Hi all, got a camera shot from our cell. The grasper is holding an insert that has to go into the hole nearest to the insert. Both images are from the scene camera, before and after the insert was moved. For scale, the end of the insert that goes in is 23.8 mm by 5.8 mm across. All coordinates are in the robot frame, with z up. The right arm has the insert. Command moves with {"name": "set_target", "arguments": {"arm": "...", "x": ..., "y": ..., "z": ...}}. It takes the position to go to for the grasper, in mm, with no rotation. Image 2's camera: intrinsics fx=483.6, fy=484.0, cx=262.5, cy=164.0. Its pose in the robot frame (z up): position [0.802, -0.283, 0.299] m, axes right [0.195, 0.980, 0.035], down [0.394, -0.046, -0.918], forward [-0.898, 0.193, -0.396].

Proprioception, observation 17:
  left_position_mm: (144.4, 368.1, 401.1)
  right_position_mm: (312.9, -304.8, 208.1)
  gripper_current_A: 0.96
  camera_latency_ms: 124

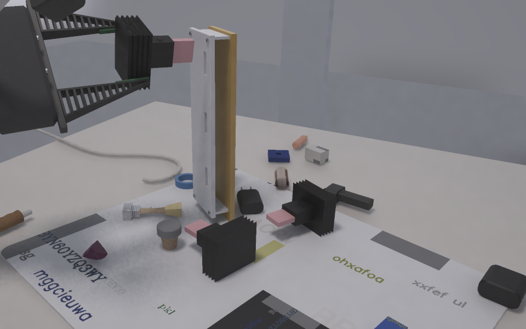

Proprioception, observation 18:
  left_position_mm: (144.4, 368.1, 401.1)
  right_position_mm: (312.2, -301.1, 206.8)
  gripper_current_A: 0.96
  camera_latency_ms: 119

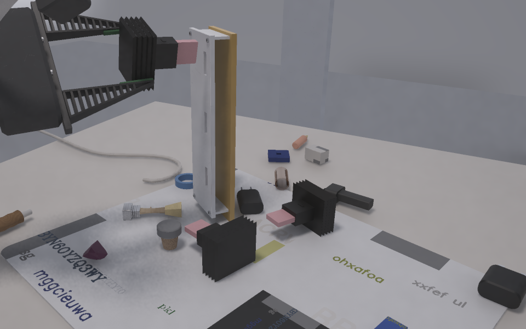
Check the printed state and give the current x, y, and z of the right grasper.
(312.2, -301.1, 206.8)

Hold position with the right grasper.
{"name": "set_target", "arguments": {"arm": "right", "x": 312.2, "y": -301.1, "z": 206.8}}

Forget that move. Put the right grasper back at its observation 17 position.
{"name": "set_target", "arguments": {"arm": "right", "x": 312.9, "y": -304.8, "z": 208.1}}
